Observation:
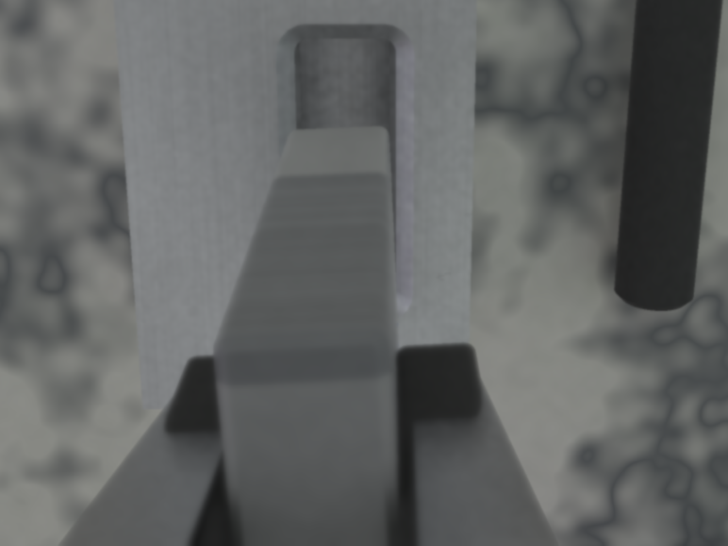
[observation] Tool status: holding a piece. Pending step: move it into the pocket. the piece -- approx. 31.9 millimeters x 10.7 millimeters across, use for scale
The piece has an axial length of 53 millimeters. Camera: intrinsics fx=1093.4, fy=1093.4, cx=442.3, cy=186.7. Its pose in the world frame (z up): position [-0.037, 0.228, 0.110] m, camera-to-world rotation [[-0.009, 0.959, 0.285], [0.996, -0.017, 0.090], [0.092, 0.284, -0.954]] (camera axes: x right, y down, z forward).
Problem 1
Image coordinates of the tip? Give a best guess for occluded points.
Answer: [346, 265]

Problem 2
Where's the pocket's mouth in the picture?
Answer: [346, 179]

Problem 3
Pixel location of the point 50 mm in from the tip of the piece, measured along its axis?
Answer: [320, 530]

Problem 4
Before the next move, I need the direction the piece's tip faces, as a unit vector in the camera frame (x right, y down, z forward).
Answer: [-0.05, -0.29, 0.96]

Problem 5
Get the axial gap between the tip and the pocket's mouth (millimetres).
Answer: 11.4 mm

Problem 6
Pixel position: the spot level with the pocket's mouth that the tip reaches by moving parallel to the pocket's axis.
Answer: [346, 232]

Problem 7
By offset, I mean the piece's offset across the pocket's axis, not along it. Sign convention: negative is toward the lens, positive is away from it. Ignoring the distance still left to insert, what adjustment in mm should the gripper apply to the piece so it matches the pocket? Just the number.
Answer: -6.7

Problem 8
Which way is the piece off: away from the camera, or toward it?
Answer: away

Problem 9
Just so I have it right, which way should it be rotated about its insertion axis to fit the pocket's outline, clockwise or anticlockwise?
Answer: Clockwise

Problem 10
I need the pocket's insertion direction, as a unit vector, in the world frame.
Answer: [0.00, 0.00, -1.00]

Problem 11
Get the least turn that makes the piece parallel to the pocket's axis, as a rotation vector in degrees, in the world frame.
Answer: [-2, 0, 0]

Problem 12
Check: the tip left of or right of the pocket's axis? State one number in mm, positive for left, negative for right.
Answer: 0.3

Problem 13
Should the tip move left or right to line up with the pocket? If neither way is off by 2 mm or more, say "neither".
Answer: neither

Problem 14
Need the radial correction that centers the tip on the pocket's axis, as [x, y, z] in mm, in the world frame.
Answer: [-6.7, 0.2, 0.0]
